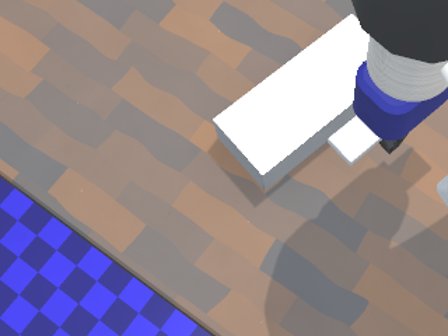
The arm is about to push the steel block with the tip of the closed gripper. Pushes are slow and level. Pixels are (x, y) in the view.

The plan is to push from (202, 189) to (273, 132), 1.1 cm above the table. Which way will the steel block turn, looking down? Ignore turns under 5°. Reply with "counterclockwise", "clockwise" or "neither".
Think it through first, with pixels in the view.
In the view, it goes mostly right.
The center of mass is at (309, 100).
The push's line passes through the center of mass.
Pushing right, through the center of mass, slides it with almost no turn.
Answer: neither
